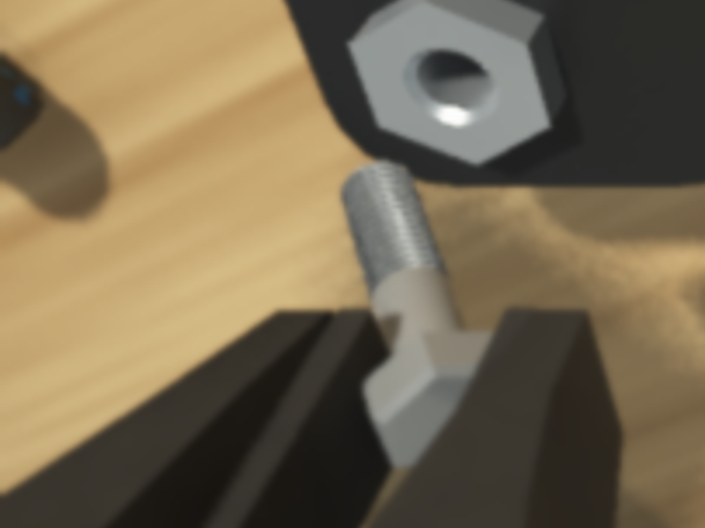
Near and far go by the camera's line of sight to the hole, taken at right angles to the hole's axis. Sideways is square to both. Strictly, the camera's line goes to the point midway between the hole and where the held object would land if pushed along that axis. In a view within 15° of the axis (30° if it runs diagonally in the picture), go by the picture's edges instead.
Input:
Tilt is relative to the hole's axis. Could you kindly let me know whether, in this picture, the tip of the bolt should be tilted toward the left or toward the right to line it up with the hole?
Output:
The tip should be tilted toward the right.
